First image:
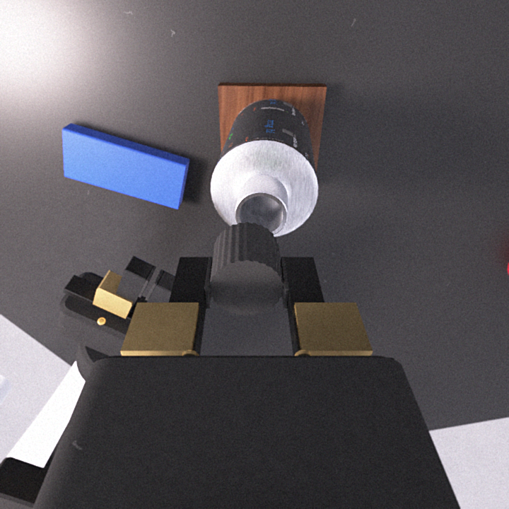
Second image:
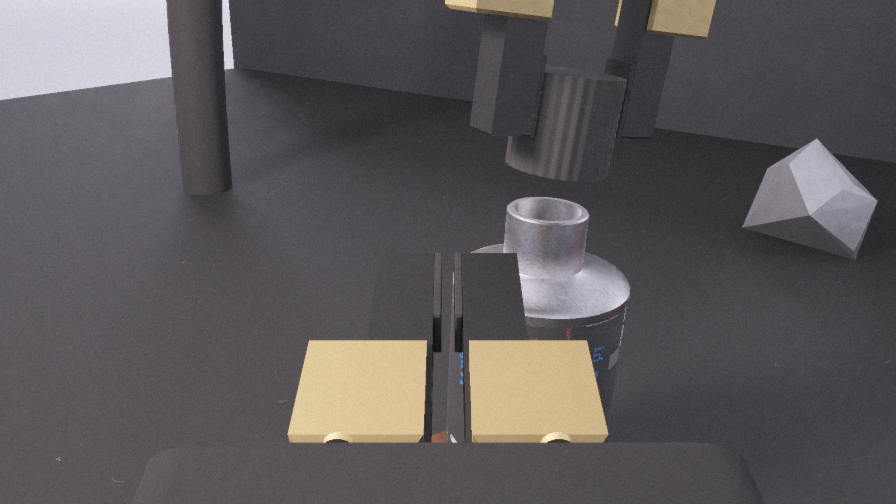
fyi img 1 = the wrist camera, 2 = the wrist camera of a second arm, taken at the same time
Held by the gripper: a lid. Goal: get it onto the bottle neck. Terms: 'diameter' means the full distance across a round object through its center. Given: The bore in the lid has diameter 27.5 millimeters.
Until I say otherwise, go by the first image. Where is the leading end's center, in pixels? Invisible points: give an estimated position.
(246, 249)

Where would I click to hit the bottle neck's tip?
(261, 215)

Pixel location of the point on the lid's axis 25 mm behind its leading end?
(246, 284)

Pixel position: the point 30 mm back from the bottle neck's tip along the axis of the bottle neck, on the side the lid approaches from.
(256, 251)

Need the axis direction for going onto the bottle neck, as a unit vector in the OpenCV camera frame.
[0.09, -0.60, 0.79]

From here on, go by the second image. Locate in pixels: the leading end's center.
(555, 167)

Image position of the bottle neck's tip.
(547, 209)

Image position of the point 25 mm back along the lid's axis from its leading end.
(570, 83)

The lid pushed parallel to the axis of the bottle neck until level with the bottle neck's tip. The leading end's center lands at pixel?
(550, 220)

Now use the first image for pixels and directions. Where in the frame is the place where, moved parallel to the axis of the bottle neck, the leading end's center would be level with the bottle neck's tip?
(249, 230)

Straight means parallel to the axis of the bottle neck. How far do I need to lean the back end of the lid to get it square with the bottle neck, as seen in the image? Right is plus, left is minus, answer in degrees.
-5.2°

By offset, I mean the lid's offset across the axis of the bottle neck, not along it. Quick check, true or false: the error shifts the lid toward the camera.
False

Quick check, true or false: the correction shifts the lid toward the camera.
True

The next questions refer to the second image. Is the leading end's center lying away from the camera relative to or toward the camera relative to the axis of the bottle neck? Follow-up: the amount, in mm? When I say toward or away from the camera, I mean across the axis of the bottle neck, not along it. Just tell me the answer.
Toward, 10.6 mm

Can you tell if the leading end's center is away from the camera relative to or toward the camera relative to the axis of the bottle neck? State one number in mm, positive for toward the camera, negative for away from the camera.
+10.6
